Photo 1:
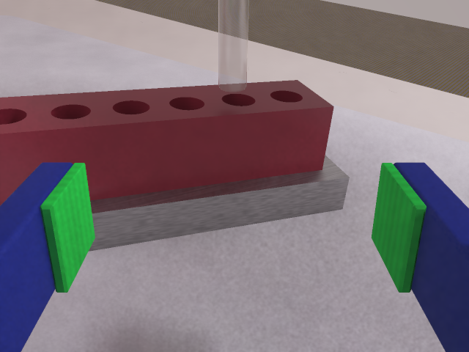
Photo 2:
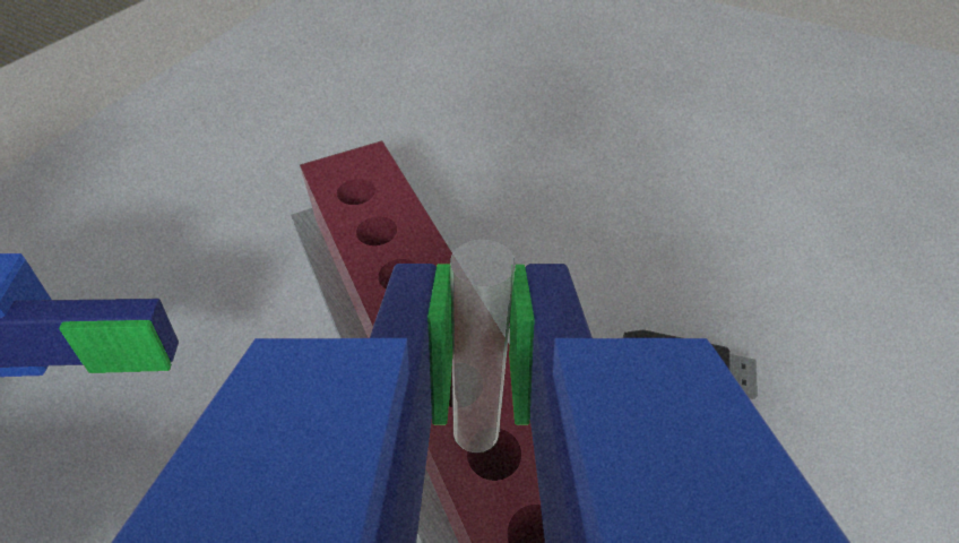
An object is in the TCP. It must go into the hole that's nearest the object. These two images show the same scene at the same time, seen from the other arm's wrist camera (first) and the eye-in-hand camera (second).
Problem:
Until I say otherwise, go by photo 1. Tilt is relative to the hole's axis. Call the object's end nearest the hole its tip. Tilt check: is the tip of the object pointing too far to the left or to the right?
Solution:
right
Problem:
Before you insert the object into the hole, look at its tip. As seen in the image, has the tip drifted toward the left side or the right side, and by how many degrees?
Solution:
The right side, 3 degrees
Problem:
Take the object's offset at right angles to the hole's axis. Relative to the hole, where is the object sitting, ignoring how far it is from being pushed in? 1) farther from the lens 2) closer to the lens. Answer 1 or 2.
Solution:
2
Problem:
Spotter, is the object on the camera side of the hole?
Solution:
Yes
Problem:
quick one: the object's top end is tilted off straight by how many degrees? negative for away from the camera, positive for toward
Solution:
-2°
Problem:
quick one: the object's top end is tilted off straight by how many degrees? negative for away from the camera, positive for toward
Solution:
-2°
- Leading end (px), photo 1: (232, 87)
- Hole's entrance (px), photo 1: (238, 99)
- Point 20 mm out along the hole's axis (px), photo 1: (242, 47)
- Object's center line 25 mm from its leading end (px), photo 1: (233, 17)
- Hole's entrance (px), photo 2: (494, 453)
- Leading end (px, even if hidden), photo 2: (476, 433)
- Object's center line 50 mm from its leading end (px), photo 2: (481, 288)
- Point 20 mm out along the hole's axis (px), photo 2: (495, 414)
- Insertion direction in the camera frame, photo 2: [0.00, 0.64, 0.77]
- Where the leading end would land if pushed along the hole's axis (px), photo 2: (476, 444)
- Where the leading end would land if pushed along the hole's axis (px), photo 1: (231, 103)
